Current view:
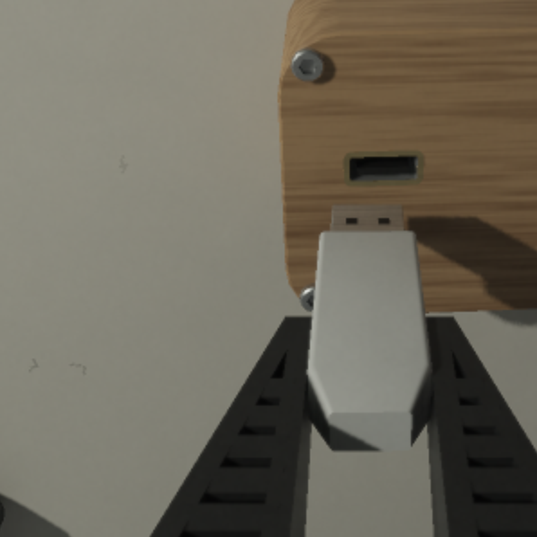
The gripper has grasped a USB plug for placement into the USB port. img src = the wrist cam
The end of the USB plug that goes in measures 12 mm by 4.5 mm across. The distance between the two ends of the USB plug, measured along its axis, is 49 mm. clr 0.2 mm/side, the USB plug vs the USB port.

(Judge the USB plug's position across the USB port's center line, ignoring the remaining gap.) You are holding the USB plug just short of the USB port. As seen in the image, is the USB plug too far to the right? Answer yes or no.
No
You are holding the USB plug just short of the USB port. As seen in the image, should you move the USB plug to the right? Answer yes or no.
Yes
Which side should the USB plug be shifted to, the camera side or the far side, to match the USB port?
The camera side, 2.9 mm.
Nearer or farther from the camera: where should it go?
nearer
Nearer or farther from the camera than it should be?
farther
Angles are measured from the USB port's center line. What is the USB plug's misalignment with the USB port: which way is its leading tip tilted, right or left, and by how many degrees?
Right, 2.6 degrees
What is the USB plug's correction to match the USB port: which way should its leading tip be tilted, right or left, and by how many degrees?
Left, 2.6 degrees
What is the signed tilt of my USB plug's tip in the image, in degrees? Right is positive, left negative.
2.6°
